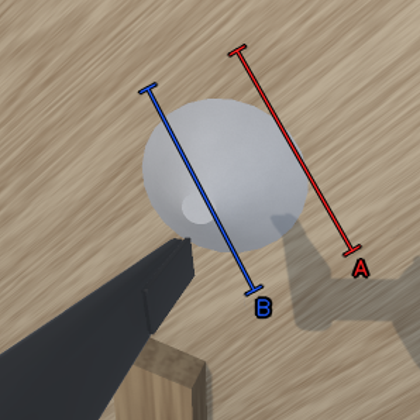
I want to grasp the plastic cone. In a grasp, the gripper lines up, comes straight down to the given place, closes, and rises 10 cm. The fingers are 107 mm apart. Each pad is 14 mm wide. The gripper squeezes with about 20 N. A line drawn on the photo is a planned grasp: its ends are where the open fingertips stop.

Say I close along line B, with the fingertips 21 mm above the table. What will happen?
It slips out of the fingers as they lift.
